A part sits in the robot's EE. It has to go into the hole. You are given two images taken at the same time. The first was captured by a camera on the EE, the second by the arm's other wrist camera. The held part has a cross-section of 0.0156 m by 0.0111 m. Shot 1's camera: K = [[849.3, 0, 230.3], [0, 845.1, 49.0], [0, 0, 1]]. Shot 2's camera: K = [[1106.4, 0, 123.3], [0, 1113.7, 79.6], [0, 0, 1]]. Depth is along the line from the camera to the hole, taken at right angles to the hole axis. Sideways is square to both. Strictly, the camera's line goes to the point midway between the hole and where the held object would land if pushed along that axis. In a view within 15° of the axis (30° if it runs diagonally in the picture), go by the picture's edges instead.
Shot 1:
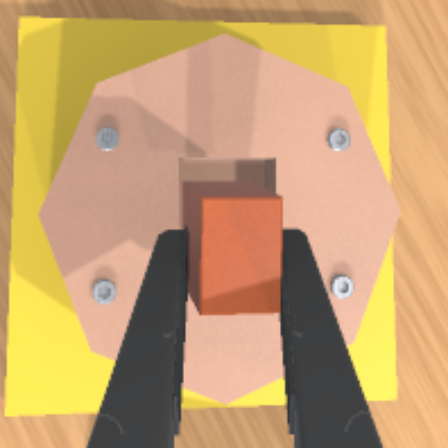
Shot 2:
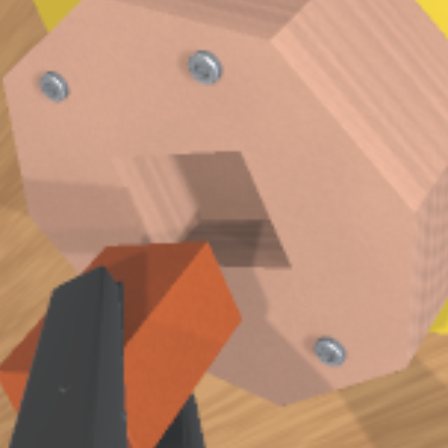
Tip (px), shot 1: (215, 229)
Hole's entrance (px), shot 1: (227, 220)
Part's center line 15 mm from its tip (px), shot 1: (231, 245)
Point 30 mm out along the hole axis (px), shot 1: (258, 231)
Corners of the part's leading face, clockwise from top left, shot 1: (182, 181), (250, 181), (249, 277), (180, 279)
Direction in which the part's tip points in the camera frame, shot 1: [-0.17, 0.06, 0.98]
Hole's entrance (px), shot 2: (198, 211)
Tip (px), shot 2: (173, 280)
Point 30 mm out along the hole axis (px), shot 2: (54, 371)
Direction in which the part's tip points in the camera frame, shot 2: [0.51, -0.48, 0.71]
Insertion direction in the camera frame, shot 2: [0.57, -0.50, 0.65]
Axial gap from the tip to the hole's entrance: 9.6 mm
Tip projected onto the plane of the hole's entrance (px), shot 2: (214, 233)
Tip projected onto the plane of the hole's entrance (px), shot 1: (208, 226)
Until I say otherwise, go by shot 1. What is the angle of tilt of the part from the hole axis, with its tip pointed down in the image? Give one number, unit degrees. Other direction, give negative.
-5
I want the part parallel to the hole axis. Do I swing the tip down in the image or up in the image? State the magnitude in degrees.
5° down
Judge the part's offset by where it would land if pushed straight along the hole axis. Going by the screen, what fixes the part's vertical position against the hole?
Bring it higher
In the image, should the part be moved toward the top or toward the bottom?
Top
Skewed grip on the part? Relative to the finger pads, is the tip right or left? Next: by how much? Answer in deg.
10° left
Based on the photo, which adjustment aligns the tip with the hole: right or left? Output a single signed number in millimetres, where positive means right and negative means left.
3.4
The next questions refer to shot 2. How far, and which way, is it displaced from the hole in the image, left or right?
3.3 mm right
